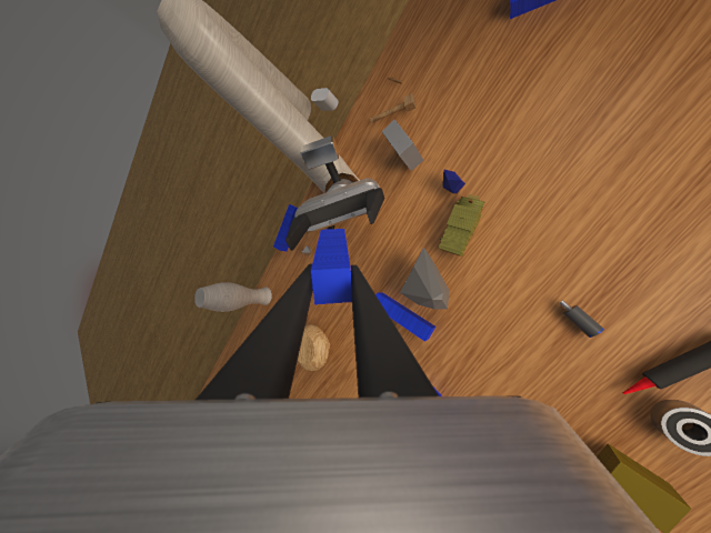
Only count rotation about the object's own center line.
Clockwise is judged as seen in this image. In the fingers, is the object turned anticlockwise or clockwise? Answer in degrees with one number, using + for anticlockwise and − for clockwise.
4

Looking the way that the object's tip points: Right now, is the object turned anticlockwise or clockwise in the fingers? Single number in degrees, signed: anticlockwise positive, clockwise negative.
4
